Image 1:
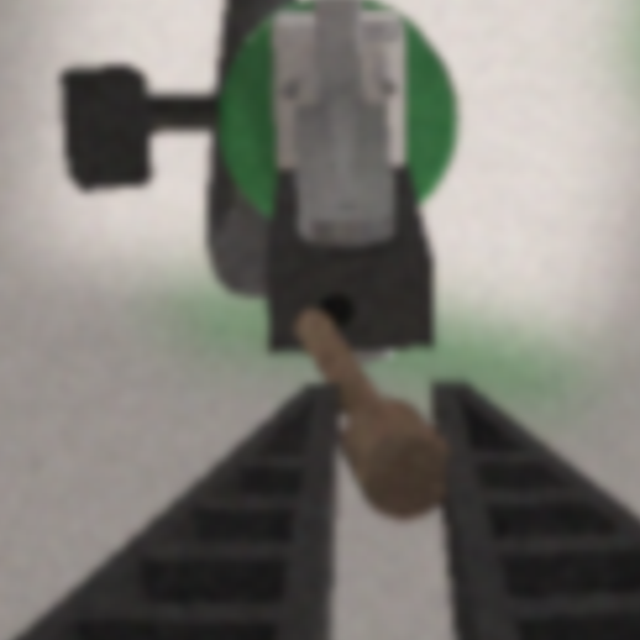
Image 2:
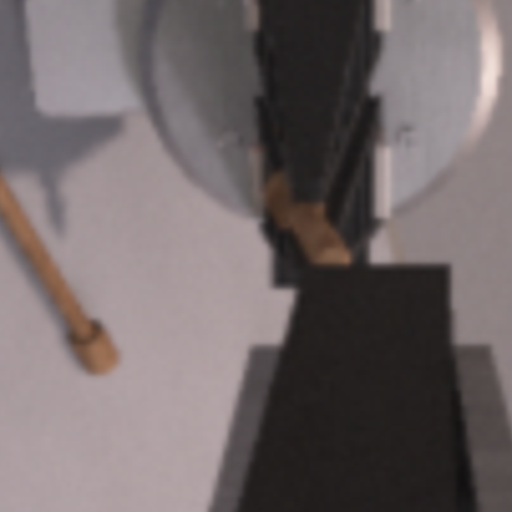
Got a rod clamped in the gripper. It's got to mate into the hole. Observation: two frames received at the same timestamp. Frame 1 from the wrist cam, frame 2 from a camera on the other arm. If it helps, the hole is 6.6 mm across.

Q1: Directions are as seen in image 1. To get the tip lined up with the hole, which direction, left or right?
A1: right
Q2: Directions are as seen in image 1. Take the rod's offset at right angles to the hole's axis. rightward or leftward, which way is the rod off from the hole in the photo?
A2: leftward
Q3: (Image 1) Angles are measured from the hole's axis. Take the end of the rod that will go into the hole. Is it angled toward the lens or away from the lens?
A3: Away from the lens
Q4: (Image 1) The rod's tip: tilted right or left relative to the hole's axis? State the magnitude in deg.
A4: left, 8°
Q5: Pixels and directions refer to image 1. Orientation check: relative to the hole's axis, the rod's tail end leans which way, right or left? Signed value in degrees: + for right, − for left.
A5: 8
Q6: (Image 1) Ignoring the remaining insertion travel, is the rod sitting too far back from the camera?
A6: No.
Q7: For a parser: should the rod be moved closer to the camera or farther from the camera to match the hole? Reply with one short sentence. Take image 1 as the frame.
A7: It should be moved farther from the camera.
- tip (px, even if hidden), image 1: [312, 326]
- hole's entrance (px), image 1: [336, 311]
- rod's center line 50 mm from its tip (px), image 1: [369, 416]
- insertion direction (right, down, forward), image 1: [-0.01, -0.25, 0.97]
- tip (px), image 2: [331, 261]
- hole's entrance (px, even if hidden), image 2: [384, 359]
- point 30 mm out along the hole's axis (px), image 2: [392, 278]
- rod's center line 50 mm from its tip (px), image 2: [300, 210]
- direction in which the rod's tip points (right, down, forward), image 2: [0.12, 0.20, -0.97]
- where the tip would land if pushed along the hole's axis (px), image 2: [316, 330]
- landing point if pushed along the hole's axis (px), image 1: [313, 267]
